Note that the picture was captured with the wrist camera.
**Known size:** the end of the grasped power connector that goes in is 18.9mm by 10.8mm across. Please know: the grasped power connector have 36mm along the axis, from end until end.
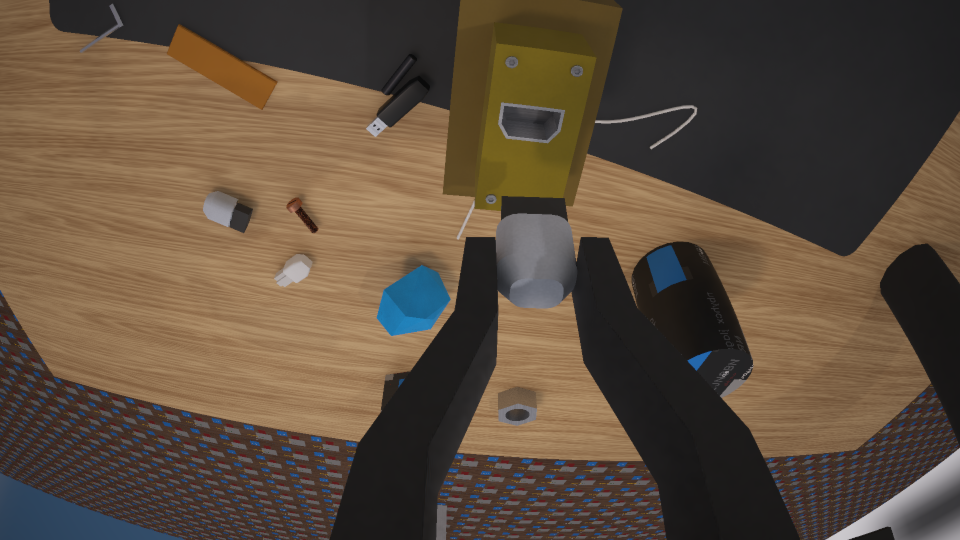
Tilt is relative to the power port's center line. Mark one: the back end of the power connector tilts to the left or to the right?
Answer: left
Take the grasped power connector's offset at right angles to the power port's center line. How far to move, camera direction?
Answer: 14 mm toward the camera.
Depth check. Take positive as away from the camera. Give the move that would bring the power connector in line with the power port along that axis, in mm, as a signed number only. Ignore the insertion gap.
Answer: -14
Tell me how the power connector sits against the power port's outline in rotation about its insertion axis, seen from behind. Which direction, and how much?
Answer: Counterclockwise, 6.5 degrees
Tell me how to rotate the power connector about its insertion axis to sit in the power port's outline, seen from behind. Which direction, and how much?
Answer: Clockwise, 6.5 degrees
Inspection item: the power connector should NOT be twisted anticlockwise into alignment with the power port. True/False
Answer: True
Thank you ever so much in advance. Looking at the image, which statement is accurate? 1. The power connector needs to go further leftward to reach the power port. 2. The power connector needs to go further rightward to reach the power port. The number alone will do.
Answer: 2
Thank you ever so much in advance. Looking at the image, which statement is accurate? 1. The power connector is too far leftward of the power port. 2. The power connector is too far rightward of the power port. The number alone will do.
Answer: 1
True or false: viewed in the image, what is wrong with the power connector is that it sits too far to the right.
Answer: False
